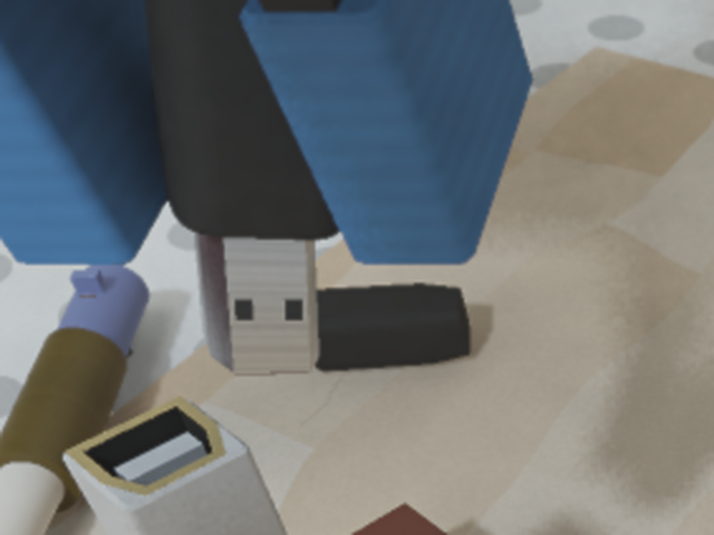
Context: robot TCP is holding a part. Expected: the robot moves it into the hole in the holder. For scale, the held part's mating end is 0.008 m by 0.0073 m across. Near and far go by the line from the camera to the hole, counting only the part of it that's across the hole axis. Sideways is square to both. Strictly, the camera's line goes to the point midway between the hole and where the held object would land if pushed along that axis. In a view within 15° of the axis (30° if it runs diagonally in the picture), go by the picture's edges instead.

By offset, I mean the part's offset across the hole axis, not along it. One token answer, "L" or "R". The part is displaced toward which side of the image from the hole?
R

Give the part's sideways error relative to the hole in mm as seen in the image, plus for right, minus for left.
+10.5 mm

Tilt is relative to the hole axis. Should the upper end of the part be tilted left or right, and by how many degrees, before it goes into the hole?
Left, 16 degrees

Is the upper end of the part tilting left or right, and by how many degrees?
Right, 16 degrees

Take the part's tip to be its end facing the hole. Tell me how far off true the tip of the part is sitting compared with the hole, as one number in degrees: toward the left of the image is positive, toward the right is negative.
16°

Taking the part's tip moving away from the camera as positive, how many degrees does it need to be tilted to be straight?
6°

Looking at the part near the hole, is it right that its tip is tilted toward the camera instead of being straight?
Yes

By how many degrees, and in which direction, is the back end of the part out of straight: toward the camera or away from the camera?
6°, away from the camera

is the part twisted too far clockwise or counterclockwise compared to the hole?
clockwise

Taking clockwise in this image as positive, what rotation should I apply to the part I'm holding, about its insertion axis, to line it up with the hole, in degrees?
-22°
